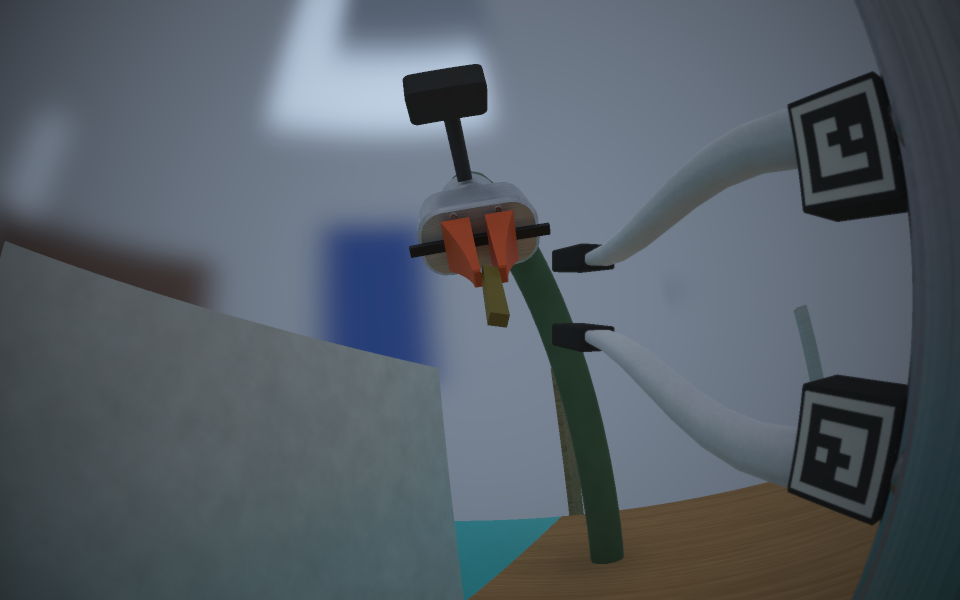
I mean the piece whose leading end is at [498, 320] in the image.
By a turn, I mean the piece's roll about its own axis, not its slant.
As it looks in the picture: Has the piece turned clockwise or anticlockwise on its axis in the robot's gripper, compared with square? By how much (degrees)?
clockwise, 18°
